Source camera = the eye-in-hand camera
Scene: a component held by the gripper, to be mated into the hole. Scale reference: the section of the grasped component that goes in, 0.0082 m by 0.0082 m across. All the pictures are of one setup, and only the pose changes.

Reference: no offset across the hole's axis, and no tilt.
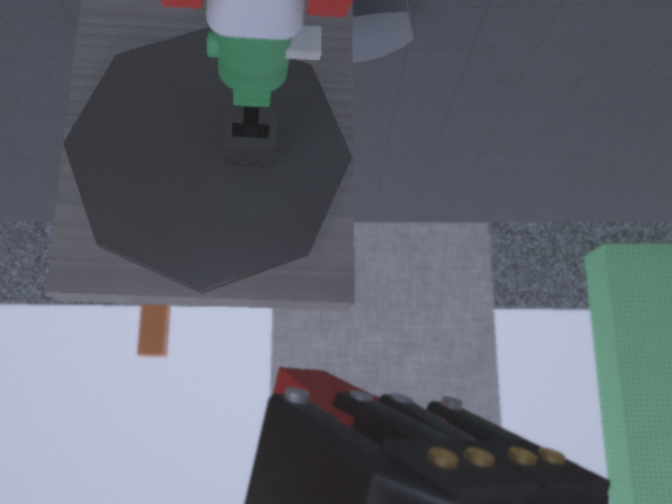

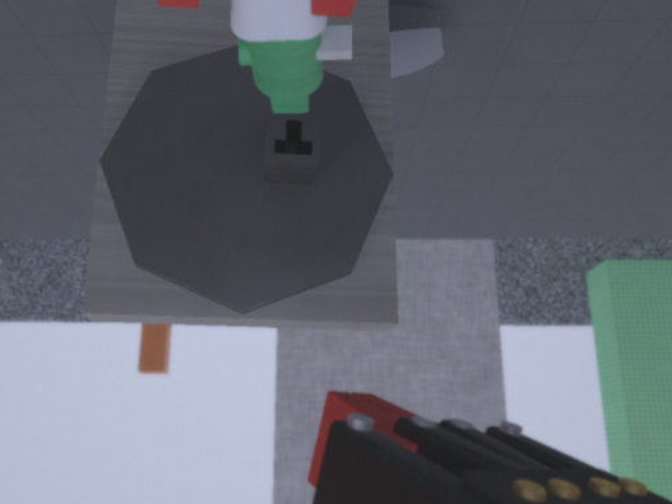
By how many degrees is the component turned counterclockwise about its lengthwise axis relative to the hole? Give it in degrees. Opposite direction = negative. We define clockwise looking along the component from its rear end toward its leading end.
0

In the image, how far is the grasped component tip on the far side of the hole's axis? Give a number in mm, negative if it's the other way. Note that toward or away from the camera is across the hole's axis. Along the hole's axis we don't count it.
3.3

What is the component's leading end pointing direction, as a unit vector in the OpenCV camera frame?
[0.08, 0.30, 0.95]

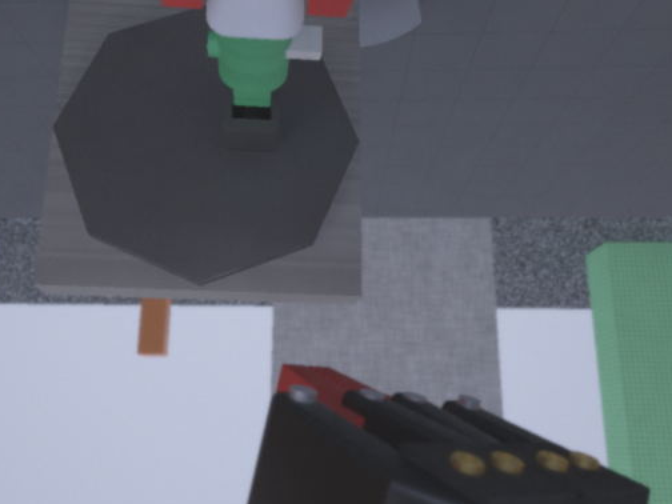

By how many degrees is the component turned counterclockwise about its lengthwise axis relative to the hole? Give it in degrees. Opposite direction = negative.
0

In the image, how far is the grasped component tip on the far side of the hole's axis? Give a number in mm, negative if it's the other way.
0.3

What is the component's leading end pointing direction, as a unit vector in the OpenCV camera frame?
[-0.06, 0.26, 0.96]

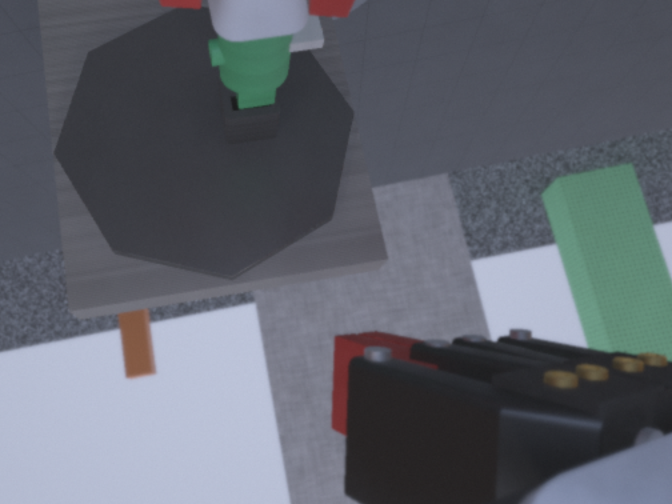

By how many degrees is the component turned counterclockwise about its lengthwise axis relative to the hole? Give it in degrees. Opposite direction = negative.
1

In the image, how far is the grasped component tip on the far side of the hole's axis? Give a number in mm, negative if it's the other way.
-3.4

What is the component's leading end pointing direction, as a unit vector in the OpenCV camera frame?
[-0.07, 0.26, 0.96]

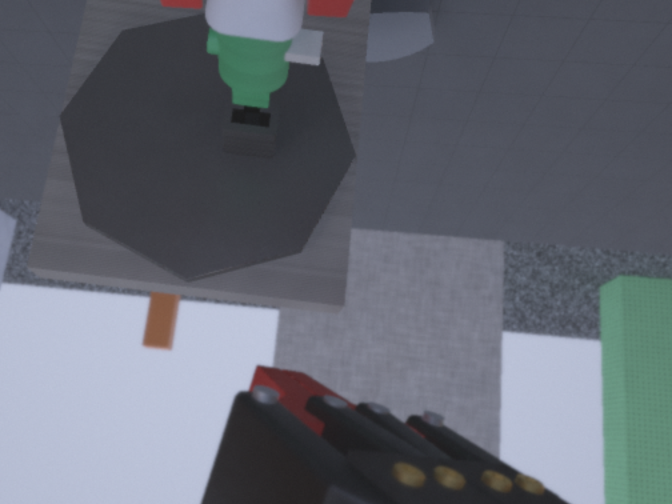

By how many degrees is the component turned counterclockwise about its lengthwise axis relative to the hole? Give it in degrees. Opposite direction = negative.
0

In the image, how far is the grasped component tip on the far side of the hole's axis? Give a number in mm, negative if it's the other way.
-0.3

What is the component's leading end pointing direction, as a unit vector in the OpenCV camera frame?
[-0.07, 0.26, 0.96]

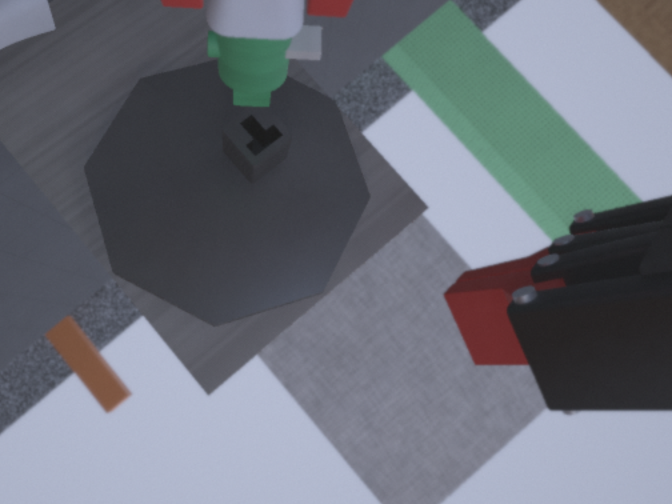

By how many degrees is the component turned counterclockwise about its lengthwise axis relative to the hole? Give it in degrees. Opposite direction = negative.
-42

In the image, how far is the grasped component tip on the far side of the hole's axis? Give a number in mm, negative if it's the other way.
2.6

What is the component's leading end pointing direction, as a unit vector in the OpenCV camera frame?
[-0.07, 0.26, 0.96]
